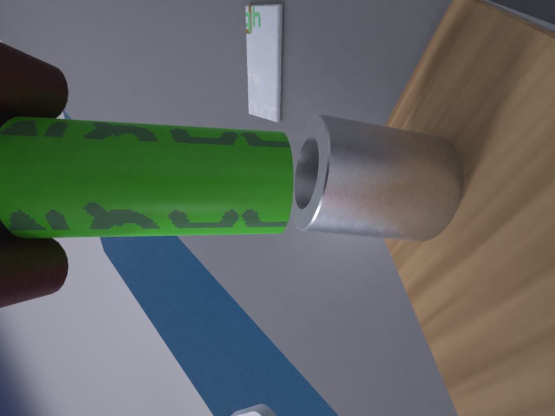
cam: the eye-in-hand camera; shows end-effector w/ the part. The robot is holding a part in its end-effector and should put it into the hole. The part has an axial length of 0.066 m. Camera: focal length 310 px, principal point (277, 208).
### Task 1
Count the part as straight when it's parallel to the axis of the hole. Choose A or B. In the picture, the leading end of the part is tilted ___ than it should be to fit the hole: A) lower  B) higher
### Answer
B
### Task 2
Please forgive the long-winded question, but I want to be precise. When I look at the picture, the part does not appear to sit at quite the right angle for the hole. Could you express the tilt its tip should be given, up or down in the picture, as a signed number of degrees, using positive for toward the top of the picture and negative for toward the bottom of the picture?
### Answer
-6°
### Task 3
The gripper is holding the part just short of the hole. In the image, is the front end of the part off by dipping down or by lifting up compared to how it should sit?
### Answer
up
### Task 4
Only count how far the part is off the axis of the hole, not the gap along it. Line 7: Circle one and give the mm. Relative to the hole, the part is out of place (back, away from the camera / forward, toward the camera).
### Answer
Forward, toward the camera, 22 mm
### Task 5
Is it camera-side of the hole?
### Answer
Yes.
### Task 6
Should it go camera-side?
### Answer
No.
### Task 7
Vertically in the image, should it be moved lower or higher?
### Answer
Higher
